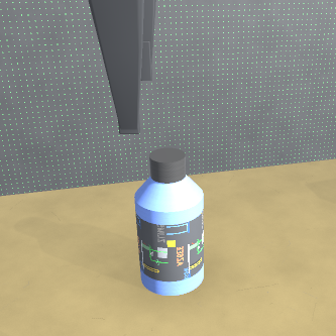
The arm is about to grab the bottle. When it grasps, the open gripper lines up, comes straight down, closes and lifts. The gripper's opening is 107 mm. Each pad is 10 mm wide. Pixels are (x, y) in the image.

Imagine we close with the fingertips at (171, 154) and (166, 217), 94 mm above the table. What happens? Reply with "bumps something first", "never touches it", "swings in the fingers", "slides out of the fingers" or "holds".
holds
